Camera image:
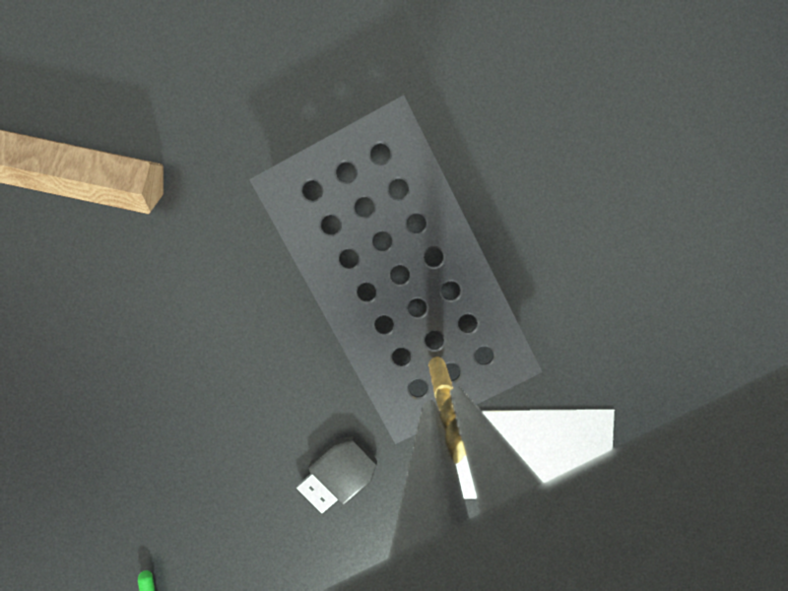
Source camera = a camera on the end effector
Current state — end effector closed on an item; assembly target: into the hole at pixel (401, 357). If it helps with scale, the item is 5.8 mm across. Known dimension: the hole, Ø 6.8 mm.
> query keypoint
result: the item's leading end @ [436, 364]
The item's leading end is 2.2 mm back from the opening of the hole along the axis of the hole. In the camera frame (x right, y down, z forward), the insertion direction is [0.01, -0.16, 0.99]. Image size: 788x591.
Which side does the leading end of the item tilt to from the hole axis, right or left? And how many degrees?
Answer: 1° left
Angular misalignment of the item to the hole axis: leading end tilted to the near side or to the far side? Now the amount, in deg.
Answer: 0°
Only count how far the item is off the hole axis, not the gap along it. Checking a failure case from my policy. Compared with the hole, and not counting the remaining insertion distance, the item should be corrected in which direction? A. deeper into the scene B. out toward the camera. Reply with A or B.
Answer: B
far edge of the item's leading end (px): [437, 371]
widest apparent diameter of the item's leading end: 13 px
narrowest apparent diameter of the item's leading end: 13 px
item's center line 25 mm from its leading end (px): [443, 388]
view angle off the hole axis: 16°
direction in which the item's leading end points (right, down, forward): [0.00, -0.16, 0.99]
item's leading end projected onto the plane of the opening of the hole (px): [436, 362]
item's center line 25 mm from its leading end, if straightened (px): [442, 388]
